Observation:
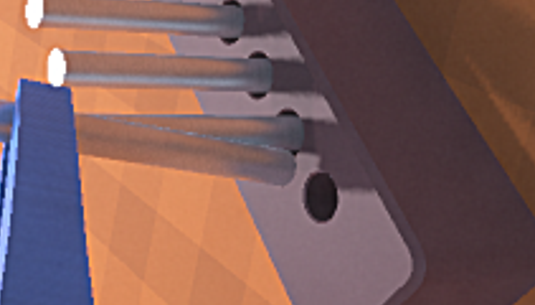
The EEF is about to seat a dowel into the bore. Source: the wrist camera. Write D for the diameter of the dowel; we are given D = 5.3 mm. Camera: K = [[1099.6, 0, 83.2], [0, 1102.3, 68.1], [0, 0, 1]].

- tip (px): (283, 167)
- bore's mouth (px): (320, 197)
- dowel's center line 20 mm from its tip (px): (173, 149)
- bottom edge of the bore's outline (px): (321, 221)
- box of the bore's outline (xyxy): [304, 172, 336, 221]
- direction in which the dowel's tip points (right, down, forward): [0.84, 0.17, 0.52]
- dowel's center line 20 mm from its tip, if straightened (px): (165, 169)
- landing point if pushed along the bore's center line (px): (305, 167)
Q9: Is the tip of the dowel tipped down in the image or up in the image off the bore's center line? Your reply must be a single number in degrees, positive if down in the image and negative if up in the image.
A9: 8
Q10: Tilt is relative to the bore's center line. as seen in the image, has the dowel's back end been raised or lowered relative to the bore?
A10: it's been raised.
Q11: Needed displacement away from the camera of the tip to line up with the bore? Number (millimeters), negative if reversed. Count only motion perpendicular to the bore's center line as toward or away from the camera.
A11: -2.9
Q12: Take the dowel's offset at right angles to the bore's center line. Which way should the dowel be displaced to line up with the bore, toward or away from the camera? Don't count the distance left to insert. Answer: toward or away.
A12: toward
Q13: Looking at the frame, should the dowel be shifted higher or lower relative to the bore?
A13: Lower
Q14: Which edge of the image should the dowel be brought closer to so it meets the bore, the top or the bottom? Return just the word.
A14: bottom
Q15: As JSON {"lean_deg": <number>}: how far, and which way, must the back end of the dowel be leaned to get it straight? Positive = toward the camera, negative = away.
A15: {"lean_deg": -5}
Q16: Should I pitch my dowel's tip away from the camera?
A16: No.
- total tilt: 9°
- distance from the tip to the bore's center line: 5.2 mm
